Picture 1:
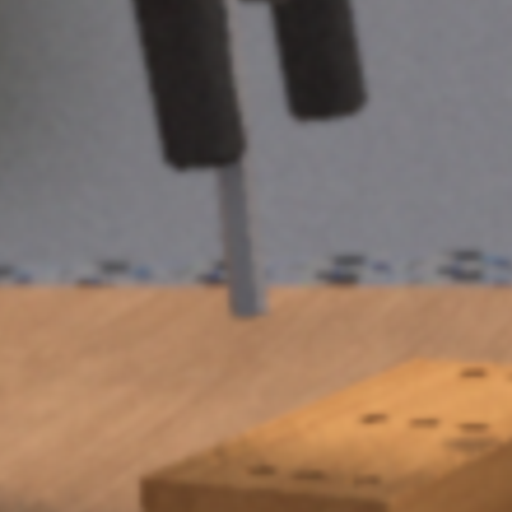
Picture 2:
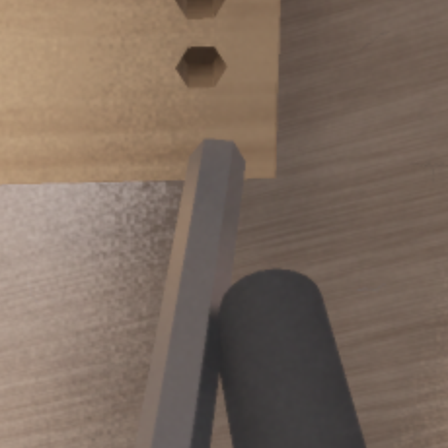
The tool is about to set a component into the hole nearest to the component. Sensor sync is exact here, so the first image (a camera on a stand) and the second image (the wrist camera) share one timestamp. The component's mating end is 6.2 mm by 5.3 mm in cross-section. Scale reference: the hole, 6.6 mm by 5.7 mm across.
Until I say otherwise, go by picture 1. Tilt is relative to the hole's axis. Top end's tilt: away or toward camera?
away

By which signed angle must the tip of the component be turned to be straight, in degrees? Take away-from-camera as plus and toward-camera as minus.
+10°

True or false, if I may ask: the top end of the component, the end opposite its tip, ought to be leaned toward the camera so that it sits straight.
True

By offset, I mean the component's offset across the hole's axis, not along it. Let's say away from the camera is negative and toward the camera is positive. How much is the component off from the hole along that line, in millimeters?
+1.2 mm

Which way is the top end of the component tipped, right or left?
It's tipped left.

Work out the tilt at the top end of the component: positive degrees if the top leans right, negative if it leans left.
-3°

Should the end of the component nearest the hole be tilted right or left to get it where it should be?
left
